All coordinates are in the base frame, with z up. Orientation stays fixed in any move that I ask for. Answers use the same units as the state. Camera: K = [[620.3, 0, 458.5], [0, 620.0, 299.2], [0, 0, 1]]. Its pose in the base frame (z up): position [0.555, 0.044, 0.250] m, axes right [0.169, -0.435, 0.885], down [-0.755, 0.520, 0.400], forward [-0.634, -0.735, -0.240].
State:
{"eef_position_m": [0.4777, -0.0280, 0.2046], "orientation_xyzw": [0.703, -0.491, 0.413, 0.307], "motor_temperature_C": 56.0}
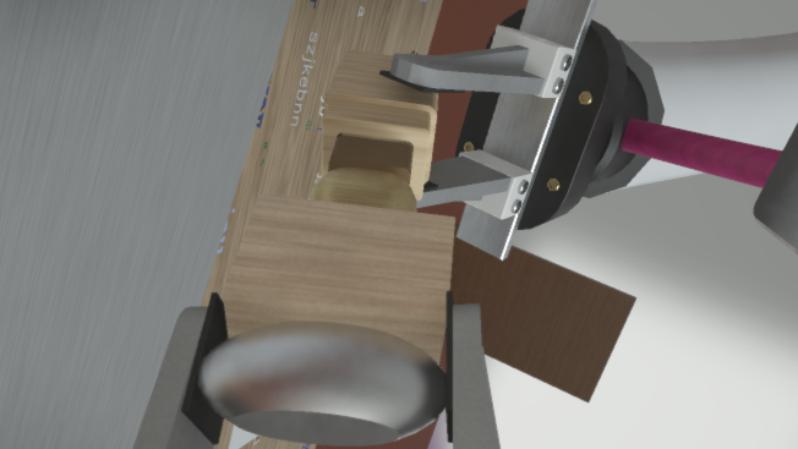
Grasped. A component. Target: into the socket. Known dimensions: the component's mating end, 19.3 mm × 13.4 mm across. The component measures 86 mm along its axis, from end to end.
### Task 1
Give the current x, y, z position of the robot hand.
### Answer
[0.4777, -0.0280, 0.2046]
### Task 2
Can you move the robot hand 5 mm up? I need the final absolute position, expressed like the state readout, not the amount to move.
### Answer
[0.4777, -0.0280, 0.2096]
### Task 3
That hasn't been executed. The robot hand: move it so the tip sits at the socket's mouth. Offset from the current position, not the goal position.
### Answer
[0.0000, -0.0005, -0.0002]
